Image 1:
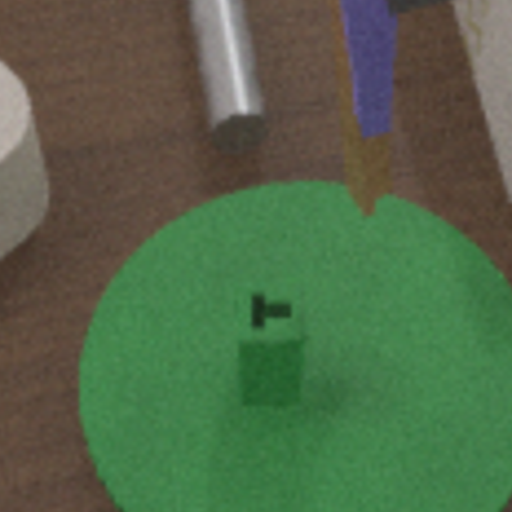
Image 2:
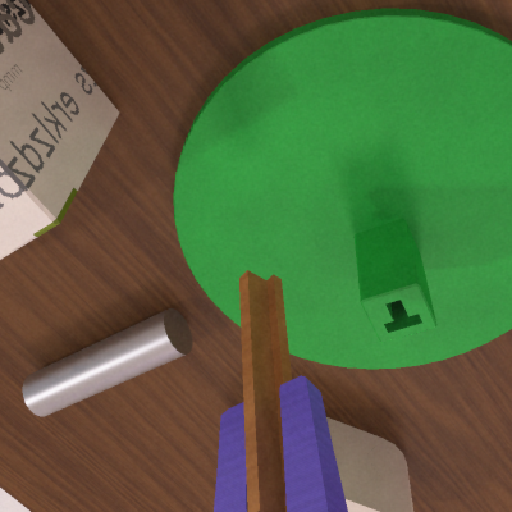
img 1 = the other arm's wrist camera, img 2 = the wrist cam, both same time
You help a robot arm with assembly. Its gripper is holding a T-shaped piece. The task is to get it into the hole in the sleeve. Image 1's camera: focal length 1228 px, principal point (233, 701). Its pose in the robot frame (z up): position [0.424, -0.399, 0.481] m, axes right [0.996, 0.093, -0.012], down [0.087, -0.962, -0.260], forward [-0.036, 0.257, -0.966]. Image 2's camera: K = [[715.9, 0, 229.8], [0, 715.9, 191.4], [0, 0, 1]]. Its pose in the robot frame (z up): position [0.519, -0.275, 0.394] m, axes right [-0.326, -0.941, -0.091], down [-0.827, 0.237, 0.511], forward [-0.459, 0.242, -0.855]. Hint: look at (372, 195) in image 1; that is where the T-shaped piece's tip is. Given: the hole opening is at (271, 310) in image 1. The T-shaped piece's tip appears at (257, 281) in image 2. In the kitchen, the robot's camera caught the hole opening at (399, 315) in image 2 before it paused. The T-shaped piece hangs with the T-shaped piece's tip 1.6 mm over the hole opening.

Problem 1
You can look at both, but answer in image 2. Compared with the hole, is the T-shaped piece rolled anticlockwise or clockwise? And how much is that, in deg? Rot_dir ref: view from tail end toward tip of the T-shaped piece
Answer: anticlockwise, 26.5 deg
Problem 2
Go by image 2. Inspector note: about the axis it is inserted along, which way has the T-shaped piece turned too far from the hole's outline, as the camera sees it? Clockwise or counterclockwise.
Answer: counterclockwise
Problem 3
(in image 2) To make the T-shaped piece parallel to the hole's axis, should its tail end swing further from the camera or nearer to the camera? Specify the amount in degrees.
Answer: nearer, 6.3 deg
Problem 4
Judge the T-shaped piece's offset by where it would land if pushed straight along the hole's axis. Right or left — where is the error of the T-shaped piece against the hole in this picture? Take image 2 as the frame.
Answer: Left
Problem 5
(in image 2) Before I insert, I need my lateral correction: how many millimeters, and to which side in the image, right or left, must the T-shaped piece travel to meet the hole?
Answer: 29.3 mm, right
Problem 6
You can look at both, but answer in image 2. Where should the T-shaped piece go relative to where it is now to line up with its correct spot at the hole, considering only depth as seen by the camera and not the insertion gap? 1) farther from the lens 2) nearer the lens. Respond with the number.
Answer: 1
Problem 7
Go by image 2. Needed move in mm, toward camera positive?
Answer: -11.1 mm
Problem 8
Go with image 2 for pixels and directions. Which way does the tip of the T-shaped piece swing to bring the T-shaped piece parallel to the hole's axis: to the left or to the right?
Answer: right
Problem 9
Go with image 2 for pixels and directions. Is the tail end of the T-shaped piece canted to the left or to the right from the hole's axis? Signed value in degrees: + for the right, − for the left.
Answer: 5.5
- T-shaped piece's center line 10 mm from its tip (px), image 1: (370, 162)
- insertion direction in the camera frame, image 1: [0.01, 0.26, 0.97]
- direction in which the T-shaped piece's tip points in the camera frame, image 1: [0.15, 0.20, 0.97]
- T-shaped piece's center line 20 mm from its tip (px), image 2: (261, 356)
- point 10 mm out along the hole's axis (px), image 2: (404, 347)
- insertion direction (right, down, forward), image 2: [0.09, -0.51, 0.85]
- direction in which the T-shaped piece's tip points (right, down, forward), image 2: [-0.02, -0.60, 0.80]
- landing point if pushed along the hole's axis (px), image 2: (257, 276)
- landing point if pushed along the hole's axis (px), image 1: (371, 200)
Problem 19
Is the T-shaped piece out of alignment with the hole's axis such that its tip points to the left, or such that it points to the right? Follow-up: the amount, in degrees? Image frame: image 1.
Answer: right, 7.4 deg
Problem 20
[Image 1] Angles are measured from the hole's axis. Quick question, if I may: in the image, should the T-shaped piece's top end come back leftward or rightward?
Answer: It should come back 7.4° rightward.
